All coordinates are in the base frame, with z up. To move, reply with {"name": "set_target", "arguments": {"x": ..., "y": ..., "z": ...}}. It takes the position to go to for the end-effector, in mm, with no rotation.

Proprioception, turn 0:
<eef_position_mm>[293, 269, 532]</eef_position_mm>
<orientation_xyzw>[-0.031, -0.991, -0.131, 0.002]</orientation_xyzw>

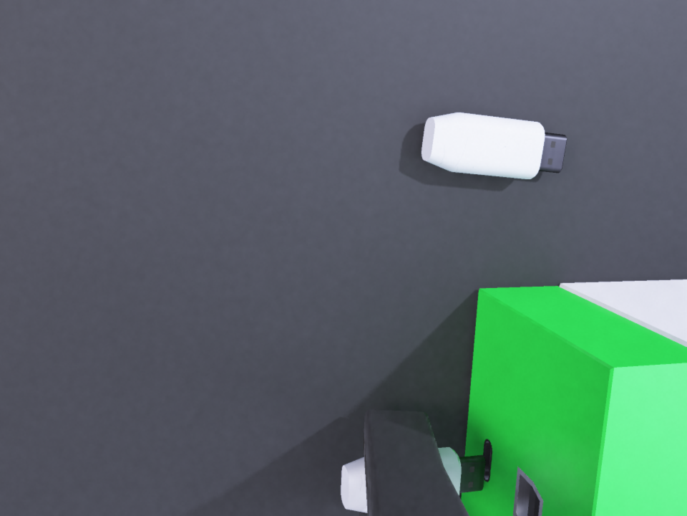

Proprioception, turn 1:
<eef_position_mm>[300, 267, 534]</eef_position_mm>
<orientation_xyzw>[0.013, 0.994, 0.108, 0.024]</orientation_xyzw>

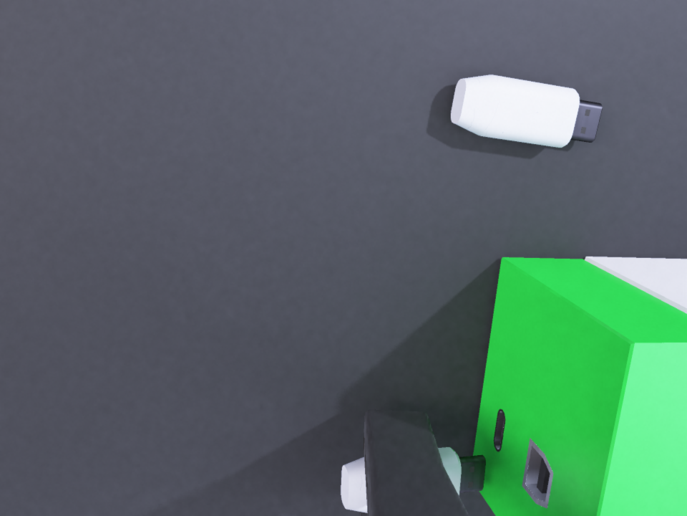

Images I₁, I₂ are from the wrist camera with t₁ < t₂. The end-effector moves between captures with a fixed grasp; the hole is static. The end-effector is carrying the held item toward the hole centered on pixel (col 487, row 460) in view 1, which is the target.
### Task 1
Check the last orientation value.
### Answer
[0.013, 0.994, 0.108, 0.024]
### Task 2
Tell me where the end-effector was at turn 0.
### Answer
[293, 269, 532]
